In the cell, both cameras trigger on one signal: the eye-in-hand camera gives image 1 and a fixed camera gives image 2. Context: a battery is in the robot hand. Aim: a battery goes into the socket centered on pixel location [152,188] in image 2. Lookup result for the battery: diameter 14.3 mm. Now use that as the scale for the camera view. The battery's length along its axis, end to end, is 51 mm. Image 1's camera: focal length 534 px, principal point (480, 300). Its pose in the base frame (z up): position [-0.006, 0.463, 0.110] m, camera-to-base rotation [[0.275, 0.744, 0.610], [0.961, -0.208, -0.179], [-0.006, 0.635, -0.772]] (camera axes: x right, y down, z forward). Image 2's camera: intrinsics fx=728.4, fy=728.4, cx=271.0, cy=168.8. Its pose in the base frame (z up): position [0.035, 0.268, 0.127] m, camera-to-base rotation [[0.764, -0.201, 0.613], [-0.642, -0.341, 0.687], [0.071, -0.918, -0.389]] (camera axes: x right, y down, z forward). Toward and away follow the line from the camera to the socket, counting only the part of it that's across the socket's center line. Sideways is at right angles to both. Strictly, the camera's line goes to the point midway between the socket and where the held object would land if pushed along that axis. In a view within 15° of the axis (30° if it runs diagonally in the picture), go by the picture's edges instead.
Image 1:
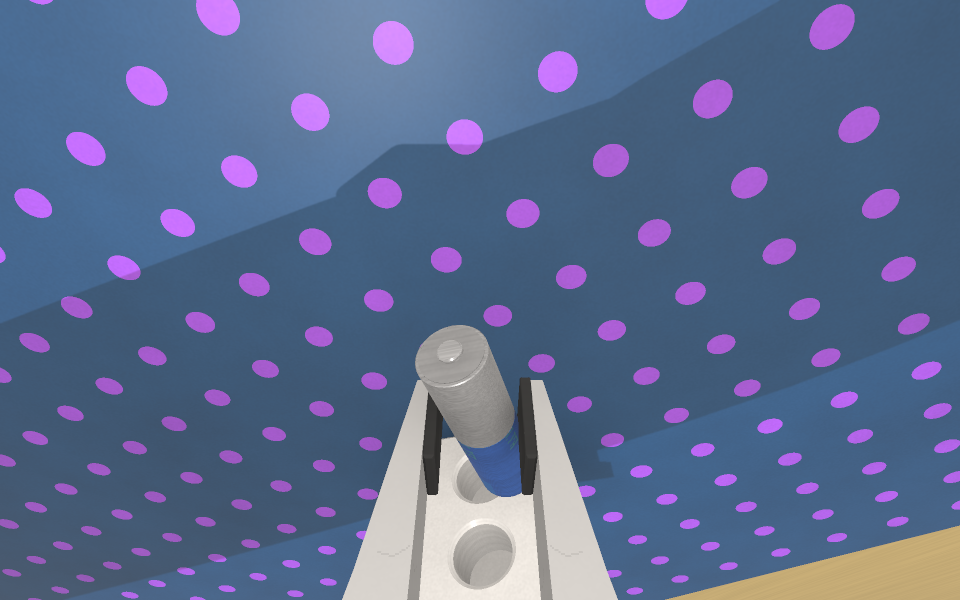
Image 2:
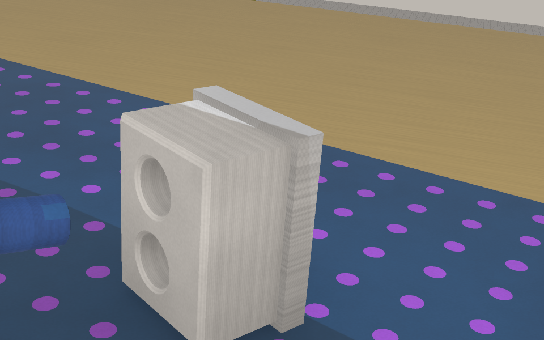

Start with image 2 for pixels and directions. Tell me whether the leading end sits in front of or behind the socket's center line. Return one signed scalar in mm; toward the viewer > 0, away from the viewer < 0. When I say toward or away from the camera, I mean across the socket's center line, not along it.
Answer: -16.0
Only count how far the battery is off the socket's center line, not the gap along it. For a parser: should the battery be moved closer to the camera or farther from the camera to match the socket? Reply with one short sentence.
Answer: It should be moved closer to the camera.
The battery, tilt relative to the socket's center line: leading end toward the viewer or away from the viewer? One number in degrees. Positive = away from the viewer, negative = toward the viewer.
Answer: +3
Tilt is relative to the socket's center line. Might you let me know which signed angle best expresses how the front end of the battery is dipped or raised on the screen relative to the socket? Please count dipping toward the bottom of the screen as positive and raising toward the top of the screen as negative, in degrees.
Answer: +7°
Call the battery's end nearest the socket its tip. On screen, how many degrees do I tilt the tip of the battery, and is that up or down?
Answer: 7°, up
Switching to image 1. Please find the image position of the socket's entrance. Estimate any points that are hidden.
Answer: (481, 551)
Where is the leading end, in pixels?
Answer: (508, 469)
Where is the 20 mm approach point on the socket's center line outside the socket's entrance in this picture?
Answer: (458, 514)
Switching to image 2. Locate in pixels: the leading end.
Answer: (60, 219)
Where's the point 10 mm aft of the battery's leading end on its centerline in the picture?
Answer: (24, 223)
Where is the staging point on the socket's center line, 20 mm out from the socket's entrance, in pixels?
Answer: (84, 205)
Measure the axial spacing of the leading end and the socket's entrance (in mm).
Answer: 21.0 mm
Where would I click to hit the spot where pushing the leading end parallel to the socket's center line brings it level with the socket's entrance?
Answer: (128, 201)
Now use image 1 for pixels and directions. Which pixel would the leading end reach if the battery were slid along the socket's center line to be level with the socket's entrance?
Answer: (526, 511)
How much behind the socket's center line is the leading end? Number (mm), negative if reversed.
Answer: +3.3
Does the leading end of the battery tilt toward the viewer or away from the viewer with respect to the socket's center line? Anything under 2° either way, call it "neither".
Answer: Away
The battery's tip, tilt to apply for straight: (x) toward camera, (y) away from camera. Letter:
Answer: x
